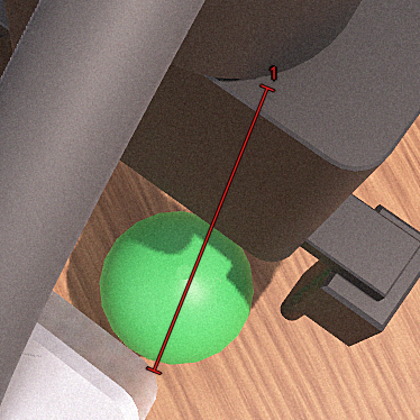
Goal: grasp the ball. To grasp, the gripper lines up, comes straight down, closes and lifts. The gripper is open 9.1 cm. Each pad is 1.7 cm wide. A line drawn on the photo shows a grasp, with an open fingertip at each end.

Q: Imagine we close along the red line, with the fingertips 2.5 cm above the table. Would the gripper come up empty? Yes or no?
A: No
